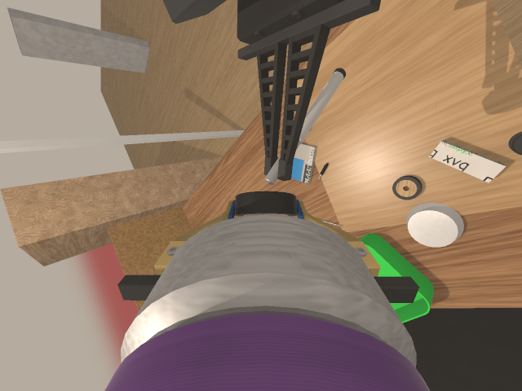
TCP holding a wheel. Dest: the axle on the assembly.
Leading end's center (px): [265, 196]
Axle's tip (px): [268, 182]
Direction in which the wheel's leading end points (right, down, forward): [0.00, -0.99, 0.16]
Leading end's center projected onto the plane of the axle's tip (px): [274, 183]
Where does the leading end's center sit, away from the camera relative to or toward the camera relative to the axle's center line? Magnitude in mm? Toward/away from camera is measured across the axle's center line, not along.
Can't tell exactly from this view: somewhere between 15 mm toward and 0 mm. I'd look again from closer, or from another side.
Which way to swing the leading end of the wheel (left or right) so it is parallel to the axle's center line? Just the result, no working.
Right
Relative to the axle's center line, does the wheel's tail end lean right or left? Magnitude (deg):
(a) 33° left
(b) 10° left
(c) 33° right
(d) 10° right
c
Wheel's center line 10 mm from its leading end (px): [265, 210]
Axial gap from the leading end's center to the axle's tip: 11 mm
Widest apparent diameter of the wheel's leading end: 61 px
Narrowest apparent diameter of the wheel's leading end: 10 px
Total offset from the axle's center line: 8 mm
